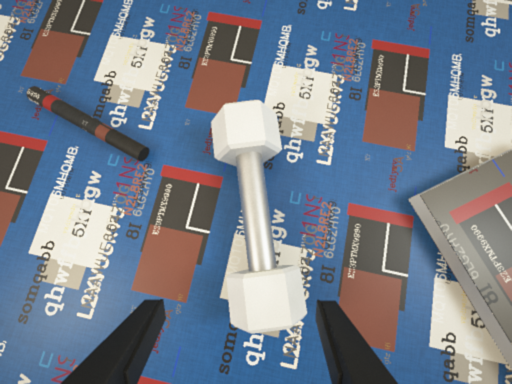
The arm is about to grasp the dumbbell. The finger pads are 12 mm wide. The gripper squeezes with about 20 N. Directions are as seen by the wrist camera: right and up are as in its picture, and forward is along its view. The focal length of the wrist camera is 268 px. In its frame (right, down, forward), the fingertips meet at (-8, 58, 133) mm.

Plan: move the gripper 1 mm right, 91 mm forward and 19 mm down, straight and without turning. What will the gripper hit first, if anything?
The dumbbell

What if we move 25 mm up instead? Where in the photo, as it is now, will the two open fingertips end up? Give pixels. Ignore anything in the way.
(165, 258) and (315, 258)

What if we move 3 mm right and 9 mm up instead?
(171, 290) and (322, 291)
